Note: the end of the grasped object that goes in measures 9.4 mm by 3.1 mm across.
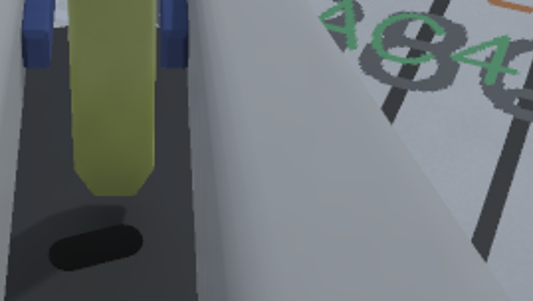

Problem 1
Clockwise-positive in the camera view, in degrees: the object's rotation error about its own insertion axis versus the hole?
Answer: 18°
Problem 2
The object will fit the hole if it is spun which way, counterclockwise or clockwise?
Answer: counterclockwise
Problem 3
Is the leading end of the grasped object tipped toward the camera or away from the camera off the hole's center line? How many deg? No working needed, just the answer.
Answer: 0°
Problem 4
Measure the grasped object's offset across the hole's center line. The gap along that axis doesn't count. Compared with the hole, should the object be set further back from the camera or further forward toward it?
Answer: Further forward
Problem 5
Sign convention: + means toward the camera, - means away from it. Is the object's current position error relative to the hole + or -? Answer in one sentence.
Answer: The error is -.
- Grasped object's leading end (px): [114, 190]
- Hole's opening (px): [96, 247]
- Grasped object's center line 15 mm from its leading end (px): [113, 96]
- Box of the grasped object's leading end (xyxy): [90, 184, 137, 196]
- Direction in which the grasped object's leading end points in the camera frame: [0.00, 0.83, 0.55]
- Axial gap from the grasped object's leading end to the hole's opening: 2.3 mm
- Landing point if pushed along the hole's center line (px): [114, 203]
